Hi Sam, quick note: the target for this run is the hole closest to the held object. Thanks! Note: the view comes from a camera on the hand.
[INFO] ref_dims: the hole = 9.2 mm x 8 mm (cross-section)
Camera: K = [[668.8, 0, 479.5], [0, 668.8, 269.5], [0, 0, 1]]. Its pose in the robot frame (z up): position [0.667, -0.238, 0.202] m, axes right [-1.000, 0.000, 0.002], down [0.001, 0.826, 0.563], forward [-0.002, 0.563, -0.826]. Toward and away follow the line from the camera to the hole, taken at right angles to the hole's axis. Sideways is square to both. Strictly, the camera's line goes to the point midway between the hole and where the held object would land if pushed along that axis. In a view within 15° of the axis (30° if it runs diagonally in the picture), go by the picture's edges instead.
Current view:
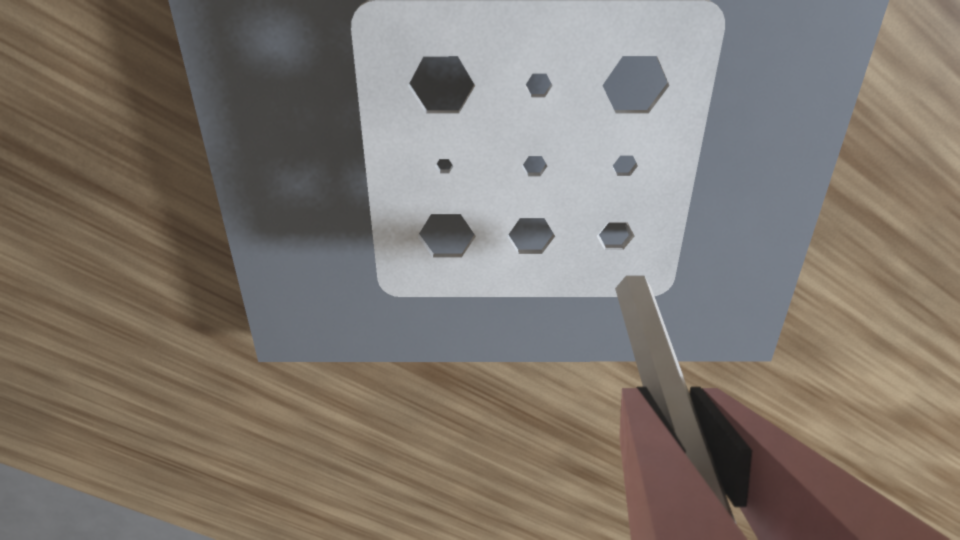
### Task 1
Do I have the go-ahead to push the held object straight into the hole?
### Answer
Yes. It's lined up and straight, so push it straight in.
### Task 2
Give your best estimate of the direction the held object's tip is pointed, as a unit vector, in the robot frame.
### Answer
[0.00, 0.00, -1.00]
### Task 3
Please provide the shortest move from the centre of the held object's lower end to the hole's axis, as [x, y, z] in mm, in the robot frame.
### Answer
[0.0, 0.2, 0.0]
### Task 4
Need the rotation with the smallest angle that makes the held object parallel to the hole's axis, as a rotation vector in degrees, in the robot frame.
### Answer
[0, 0, 0]
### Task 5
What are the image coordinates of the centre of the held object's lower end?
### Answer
[633, 288]
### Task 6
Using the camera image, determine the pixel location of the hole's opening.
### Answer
[615, 236]
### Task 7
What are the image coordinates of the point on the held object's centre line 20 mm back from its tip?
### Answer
[651, 343]
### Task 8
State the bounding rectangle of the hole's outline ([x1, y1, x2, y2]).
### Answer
[599, 223, 632, 248]
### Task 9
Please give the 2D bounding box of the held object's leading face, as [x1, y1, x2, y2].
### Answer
[615, 275, 650, 301]
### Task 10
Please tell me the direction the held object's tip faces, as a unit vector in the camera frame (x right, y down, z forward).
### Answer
[0.00, -0.56, 0.83]
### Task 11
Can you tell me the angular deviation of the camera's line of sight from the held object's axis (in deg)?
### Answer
38°
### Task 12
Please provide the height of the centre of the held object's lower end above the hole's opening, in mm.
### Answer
24.1 mm
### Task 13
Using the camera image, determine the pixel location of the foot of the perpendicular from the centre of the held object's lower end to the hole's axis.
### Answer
[633, 289]
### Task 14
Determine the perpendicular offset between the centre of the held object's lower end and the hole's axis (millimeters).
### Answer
0.2 mm
